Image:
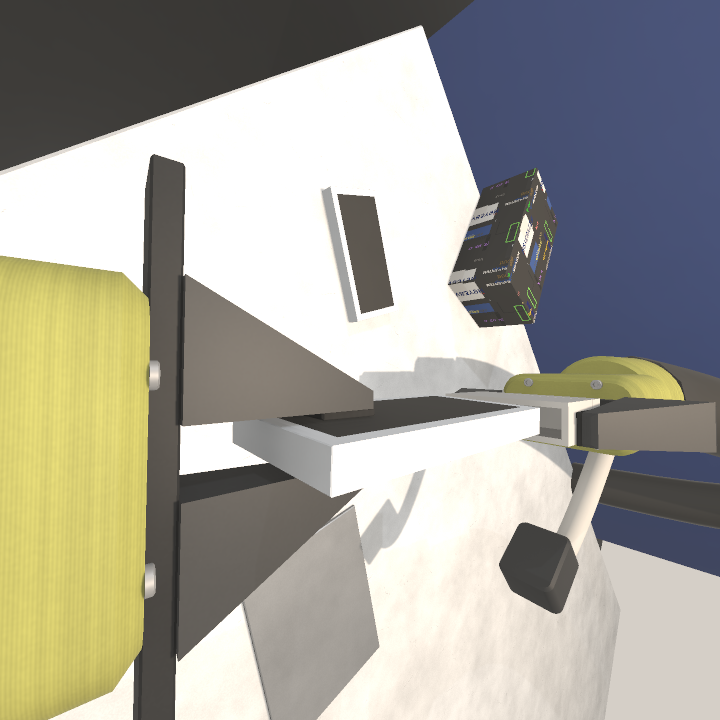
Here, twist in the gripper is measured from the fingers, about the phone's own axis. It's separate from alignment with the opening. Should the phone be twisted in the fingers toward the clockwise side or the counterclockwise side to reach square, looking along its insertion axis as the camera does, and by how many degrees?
the counterclockwise side, 3 degrees

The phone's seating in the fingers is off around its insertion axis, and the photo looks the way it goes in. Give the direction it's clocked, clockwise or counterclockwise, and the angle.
clockwise, 3°

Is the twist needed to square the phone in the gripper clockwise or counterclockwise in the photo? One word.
counterclockwise

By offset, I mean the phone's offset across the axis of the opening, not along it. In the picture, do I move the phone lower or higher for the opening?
Move it lower in the picture.

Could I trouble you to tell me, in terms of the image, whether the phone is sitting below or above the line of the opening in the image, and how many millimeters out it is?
Above, 3.0 mm

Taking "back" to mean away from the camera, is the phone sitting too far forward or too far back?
too far back

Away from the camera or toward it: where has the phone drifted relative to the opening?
Away from it

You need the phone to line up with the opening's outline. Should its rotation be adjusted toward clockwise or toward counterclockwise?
It should be adjusted toward counterclockwise.

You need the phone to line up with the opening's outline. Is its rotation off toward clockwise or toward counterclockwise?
It's off toward clockwise.

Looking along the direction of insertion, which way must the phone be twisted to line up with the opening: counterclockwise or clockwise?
counterclockwise

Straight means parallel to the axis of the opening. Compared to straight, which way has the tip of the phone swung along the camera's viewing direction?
Away from the camera
